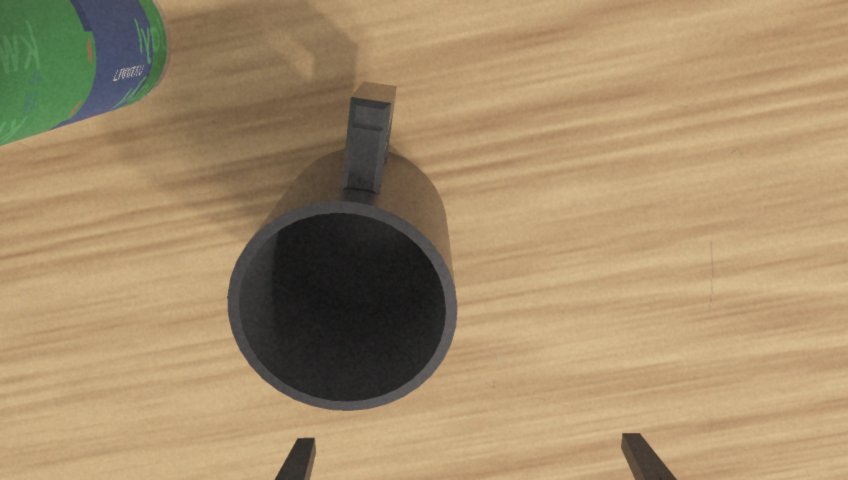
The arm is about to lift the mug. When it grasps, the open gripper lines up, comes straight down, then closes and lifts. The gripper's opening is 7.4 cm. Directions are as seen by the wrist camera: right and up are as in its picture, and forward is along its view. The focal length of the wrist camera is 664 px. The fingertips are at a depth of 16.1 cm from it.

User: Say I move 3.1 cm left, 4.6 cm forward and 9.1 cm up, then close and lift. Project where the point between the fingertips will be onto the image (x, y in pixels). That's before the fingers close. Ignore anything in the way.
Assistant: (357, 106)

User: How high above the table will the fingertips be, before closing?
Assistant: 5.5 cm

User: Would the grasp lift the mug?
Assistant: Yes.
